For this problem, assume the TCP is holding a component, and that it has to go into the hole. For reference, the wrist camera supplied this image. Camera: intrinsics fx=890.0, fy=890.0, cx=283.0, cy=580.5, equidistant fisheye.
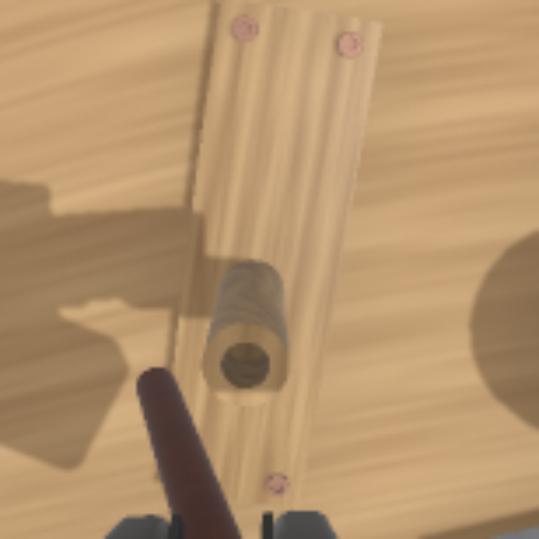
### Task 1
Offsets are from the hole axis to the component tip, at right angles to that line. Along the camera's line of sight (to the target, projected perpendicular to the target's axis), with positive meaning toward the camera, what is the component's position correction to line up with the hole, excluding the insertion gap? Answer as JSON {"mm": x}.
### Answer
{"mm": 6}
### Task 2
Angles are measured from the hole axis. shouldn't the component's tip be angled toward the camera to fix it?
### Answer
yes
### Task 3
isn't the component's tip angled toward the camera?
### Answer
no
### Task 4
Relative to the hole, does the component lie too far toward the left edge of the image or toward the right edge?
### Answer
It lies too far toward the left edge.
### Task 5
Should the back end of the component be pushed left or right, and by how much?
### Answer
Left, 12°
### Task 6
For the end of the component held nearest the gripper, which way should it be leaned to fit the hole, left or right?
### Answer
left
